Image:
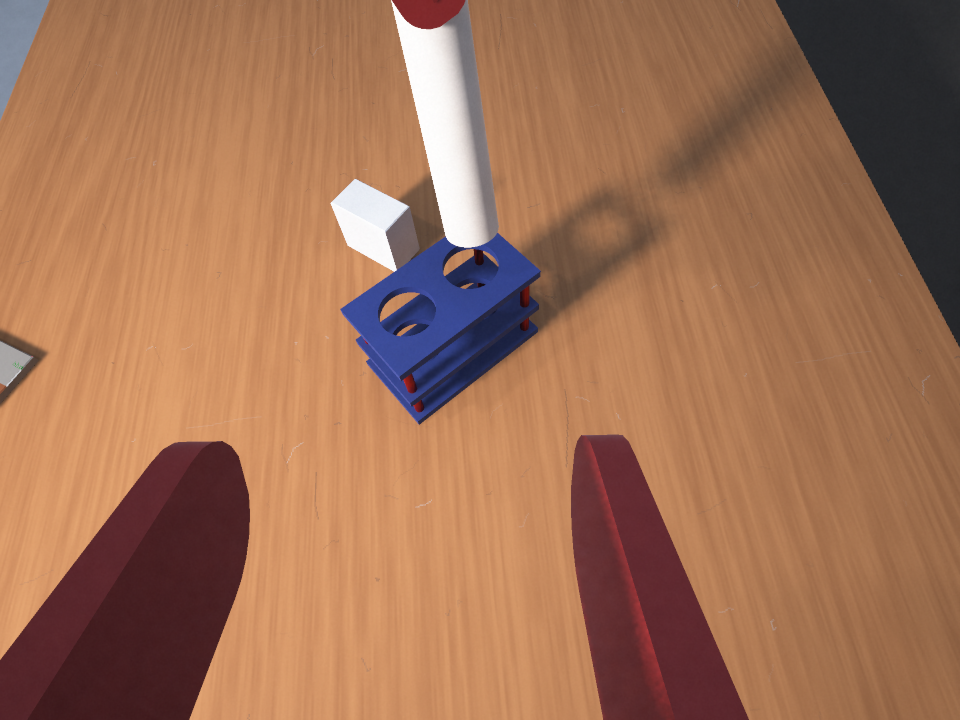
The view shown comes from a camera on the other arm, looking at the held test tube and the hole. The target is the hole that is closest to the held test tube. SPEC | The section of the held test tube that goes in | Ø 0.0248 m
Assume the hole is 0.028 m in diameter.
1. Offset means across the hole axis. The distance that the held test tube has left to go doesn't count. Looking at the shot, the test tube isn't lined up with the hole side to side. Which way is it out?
Right
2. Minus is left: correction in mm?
-3 mm
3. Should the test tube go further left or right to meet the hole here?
left
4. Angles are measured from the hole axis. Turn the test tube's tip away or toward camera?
away
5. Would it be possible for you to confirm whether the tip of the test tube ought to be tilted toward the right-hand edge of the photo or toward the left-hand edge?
It ought to be tilted toward the left-hand edge.
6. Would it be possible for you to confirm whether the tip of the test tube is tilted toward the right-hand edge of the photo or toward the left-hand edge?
It is tilted toward the right-hand edge.
